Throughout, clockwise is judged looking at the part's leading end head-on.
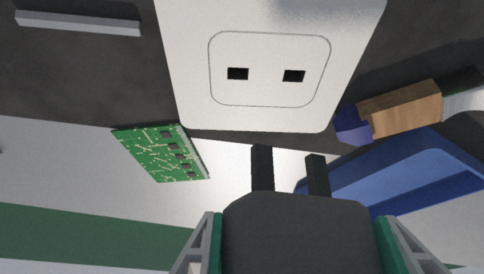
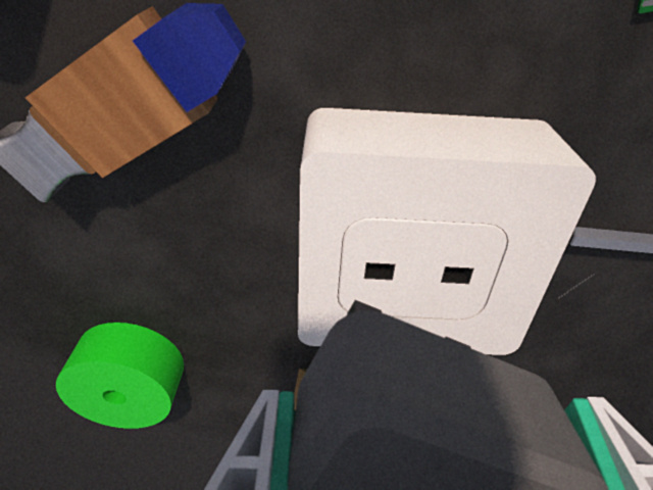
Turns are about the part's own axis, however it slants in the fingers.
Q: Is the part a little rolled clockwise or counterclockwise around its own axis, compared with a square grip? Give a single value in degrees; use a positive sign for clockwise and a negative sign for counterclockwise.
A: -23.0
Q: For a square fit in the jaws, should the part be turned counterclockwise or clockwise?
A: Clockwise
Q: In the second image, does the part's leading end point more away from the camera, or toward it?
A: Away
